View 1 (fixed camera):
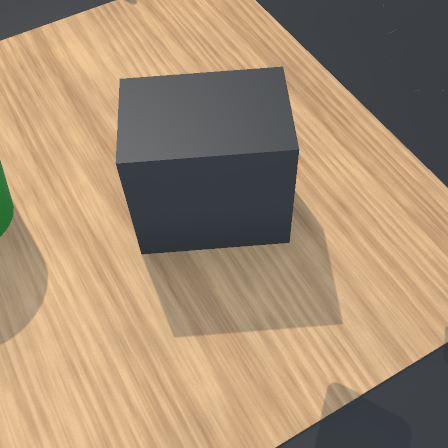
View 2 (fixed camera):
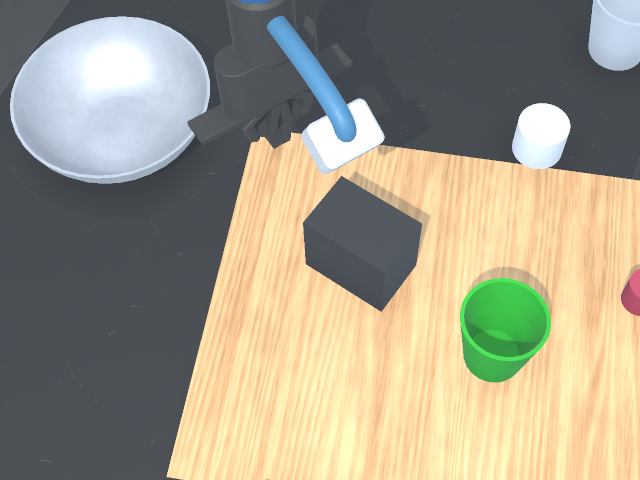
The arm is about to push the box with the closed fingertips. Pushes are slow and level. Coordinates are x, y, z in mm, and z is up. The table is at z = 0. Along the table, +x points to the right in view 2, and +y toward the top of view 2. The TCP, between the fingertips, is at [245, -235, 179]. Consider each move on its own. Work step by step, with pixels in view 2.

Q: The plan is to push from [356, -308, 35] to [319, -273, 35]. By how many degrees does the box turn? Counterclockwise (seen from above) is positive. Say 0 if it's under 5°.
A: Center of mass: [361, 244]
Path: [411, 298] to [368, 263]
Looking along the push, its line passes 9 mm left of the center of mass.
Pushing on the left turns it clockwise.
Answer: -21

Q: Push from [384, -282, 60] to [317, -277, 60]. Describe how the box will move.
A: Center of mass: [361, 244]
Path: [444, 258] to [366, 254]
Looking along the push, its line passes 20 mm left of the center of mass.
Pushing on the left turns it clockwise.
Answer: It slides, and turns clockwise by about 25° (seen from above).

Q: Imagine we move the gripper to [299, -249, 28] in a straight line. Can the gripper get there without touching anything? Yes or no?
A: Path of the gripper's tip: [276, 136] to [345, 243]
Height above the table: 179 mm to 28 mm
After 108 mm, a finger hits the box at [321, 203].
Answer: No
